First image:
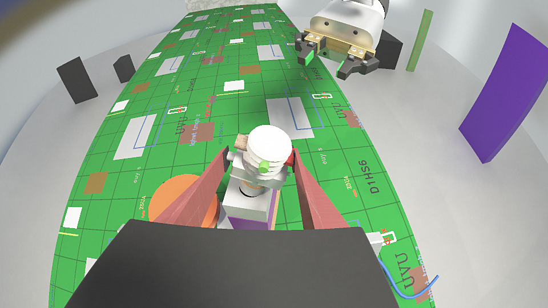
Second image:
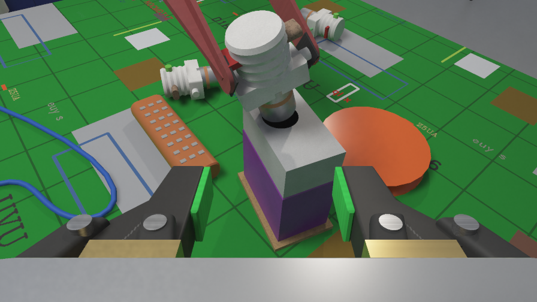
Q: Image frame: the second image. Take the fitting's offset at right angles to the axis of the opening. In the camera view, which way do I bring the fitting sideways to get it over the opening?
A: To the right

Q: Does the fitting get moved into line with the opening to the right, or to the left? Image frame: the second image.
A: right

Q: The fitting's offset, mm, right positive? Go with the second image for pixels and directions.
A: -2 mm

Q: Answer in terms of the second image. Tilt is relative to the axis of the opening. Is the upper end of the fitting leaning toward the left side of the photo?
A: Yes

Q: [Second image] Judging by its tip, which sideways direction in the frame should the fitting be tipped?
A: Left

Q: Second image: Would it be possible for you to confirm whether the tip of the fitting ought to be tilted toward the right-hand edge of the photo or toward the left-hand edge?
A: It ought to be tilted toward the left-hand edge.

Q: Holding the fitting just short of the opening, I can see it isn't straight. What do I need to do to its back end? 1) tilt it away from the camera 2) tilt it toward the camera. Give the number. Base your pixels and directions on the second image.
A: 1

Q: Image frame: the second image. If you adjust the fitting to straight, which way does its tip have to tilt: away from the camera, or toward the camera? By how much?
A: Toward the camera, 10.8 degrees

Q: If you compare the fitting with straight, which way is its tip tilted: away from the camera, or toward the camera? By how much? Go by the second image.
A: Away from the camera, 10.8 degrees

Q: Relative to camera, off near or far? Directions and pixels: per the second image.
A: Far

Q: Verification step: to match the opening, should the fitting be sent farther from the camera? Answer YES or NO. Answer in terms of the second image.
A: NO
